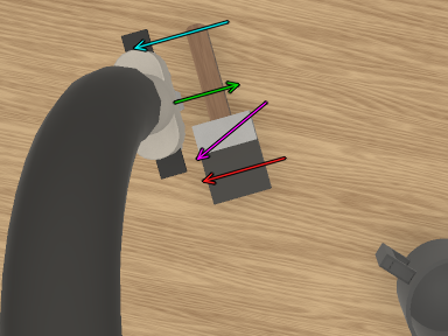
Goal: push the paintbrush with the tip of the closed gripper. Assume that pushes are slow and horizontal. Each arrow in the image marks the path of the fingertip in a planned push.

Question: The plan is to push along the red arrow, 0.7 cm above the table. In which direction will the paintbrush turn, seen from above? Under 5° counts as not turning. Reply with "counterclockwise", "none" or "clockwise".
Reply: clockwise
